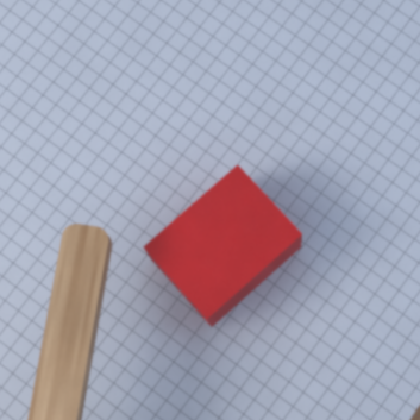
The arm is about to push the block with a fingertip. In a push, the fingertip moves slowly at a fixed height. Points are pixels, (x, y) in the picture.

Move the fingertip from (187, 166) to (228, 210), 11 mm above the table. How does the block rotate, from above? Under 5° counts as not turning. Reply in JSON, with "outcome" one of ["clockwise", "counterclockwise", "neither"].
{"outcome": "clockwise"}
